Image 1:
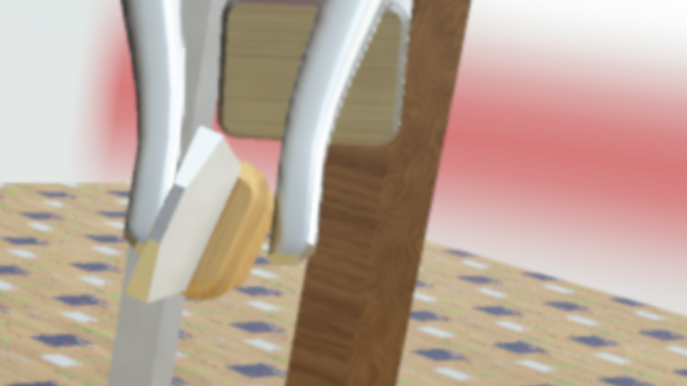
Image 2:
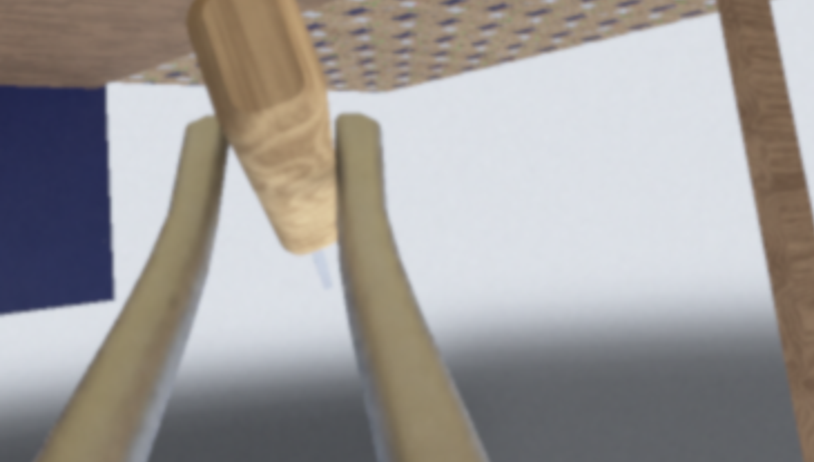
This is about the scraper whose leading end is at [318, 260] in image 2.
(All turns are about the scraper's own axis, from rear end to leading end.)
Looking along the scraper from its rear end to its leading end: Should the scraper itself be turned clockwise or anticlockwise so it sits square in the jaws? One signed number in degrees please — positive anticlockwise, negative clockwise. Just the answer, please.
-19.3

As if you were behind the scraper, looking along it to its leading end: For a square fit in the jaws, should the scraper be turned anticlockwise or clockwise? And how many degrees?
clockwise, 19.3°

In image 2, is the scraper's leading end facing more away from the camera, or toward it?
away

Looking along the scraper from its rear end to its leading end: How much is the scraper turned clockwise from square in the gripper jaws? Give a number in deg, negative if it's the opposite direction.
-19.3
